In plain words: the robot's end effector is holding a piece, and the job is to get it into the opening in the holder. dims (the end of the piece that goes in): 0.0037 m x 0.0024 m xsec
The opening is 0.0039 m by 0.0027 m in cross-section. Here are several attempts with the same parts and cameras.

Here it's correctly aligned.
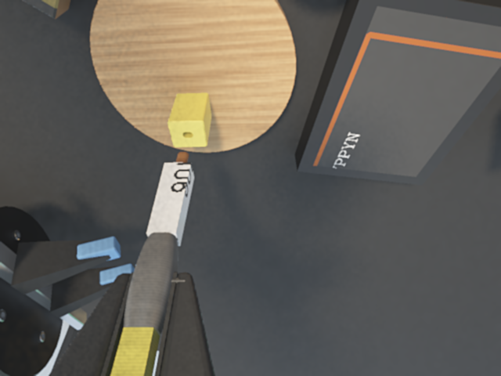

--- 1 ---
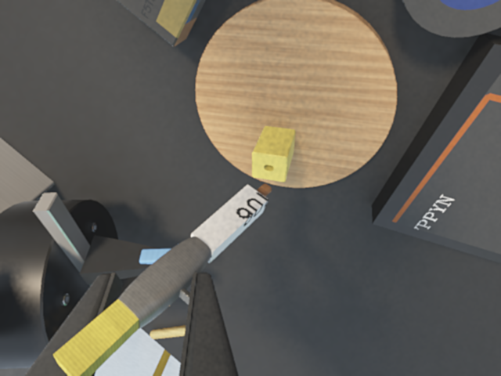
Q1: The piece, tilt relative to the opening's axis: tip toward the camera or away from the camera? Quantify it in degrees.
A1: away, 2°
